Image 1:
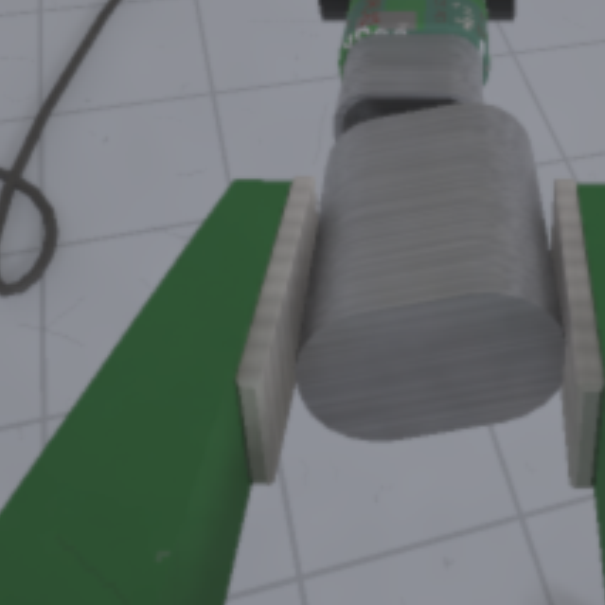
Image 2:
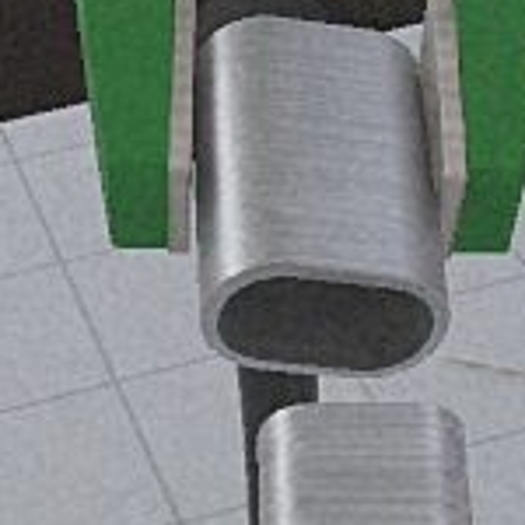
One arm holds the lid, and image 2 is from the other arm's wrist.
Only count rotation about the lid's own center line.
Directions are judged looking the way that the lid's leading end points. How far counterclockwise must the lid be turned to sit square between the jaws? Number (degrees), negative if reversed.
-11
